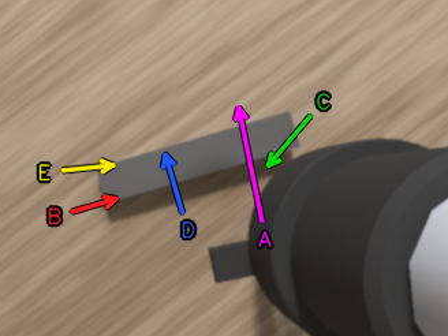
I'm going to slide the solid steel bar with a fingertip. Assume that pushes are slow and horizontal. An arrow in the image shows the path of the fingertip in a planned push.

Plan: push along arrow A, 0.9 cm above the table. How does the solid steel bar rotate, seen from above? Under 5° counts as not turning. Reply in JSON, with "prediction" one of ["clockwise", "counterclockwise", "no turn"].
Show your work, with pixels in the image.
The push goes from (262, 220) to (238, 107).
In the image, it goes mostly up.
The center of mass is at (195, 157).
The push's line passes right of the center of mass.
Pushing up, right of the center of mass, turns it counterclockwise.
Answer: {"prediction": "counterclockwise"}
